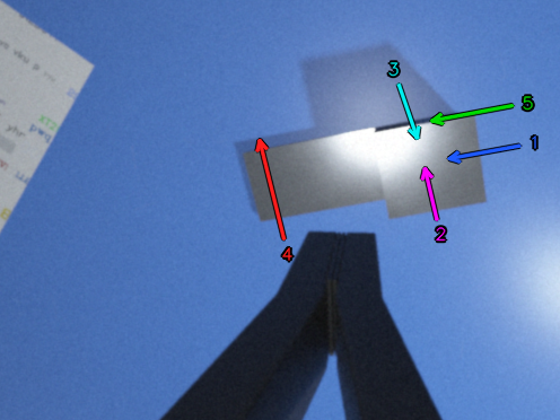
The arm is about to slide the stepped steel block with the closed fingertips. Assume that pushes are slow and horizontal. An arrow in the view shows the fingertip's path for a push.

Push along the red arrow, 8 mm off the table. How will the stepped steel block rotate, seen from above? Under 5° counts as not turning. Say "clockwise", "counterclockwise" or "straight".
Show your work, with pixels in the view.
The push goes from (283, 238) to (259, 140).
In the view, it goes mostly up.
The center of mass is at (400, 164). Projected to the push's height, it's at (399, 160).
The push's line passes left of the center of mass.
Pushing up, left of the center of mass, turns it clockwise.
Answer: clockwise
